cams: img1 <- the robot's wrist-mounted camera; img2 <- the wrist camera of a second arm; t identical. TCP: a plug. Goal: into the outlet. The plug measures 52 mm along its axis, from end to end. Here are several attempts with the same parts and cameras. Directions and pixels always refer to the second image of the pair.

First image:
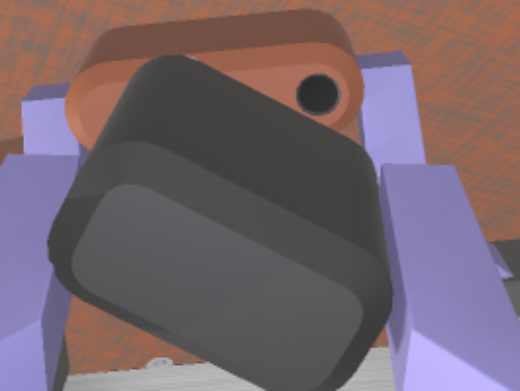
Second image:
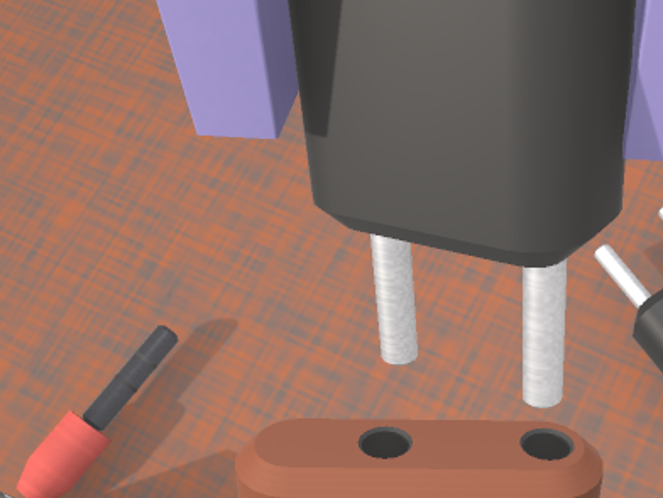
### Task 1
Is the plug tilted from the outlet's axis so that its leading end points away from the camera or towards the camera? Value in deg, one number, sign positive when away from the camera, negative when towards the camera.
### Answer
0
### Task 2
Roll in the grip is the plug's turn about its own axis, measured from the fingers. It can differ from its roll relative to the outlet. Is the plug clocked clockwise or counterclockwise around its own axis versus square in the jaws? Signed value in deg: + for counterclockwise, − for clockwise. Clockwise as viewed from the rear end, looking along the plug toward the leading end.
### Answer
-26
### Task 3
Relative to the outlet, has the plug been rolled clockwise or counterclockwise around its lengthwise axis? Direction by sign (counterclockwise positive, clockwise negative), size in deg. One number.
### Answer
-33

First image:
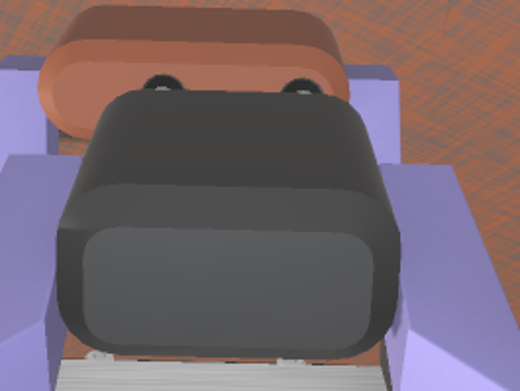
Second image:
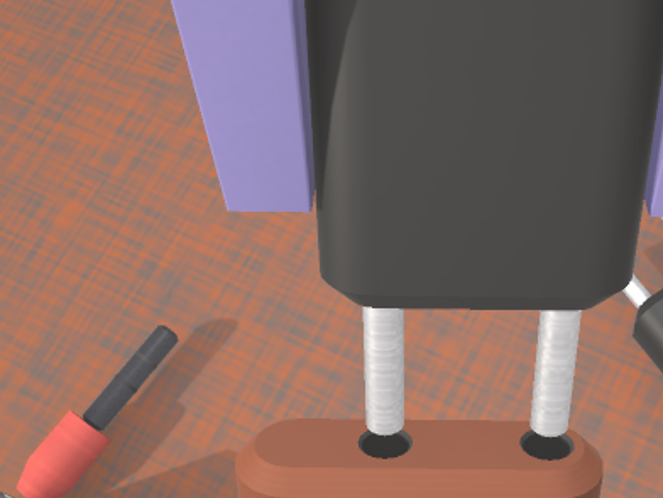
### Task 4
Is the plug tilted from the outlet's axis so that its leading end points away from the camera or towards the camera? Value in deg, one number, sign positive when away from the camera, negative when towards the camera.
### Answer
0
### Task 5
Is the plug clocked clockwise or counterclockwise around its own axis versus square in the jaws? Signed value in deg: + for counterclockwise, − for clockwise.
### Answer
0
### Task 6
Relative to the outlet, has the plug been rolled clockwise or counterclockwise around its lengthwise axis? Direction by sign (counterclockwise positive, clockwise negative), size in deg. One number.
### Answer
0

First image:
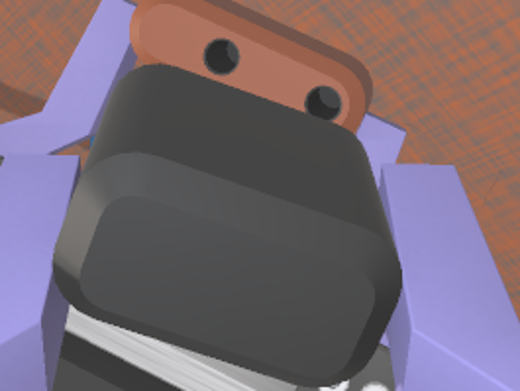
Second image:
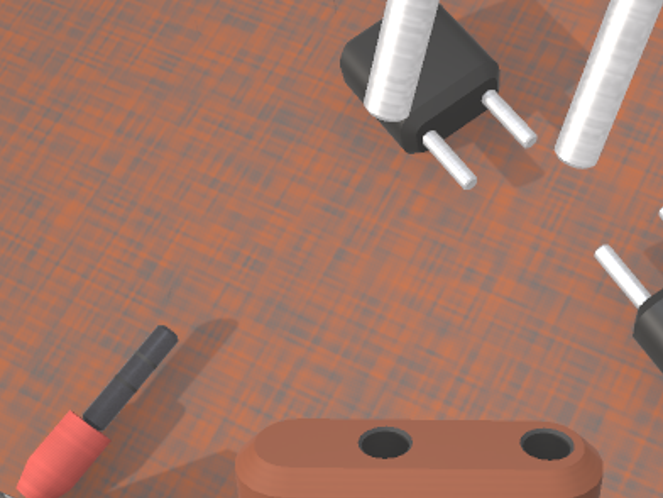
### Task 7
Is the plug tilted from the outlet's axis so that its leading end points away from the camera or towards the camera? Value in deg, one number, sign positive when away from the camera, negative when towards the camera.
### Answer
+6
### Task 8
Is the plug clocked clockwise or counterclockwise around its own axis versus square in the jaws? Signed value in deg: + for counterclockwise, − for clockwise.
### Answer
-19
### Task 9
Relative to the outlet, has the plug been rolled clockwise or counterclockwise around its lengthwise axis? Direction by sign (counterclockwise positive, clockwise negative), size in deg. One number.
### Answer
+2

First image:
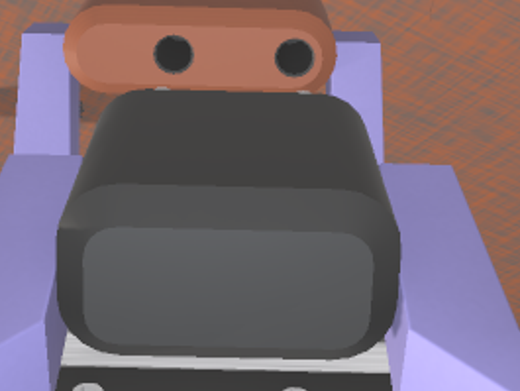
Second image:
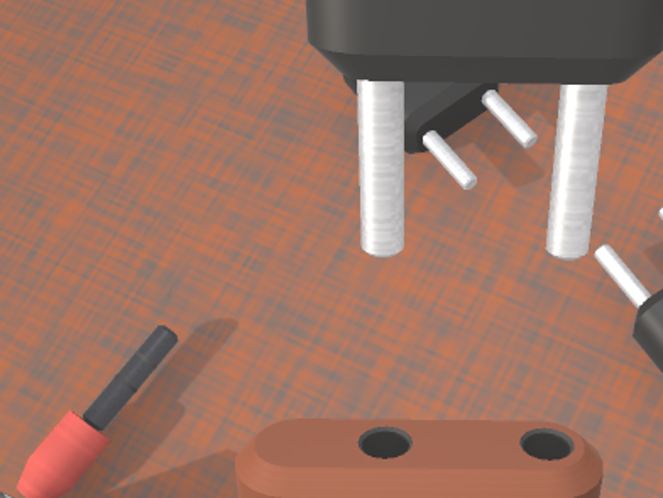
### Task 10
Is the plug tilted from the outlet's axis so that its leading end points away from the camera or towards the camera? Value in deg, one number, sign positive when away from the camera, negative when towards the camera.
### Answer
0
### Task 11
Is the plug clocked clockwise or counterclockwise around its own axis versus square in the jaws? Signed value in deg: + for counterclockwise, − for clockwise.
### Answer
0
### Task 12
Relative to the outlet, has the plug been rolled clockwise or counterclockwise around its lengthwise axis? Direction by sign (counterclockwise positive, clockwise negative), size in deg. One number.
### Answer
0
